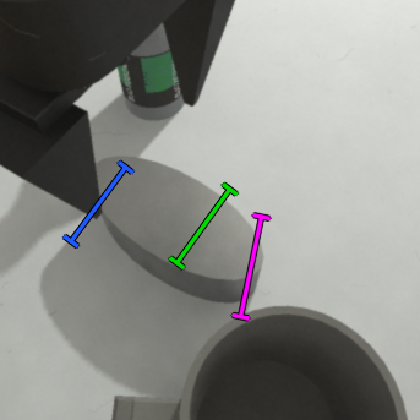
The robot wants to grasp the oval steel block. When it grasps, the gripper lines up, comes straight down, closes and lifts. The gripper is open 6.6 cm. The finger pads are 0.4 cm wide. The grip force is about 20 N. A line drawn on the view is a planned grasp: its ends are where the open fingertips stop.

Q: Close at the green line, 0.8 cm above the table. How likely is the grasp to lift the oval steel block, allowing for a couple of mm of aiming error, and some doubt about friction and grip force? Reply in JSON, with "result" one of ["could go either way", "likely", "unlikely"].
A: {"result": "unlikely"}
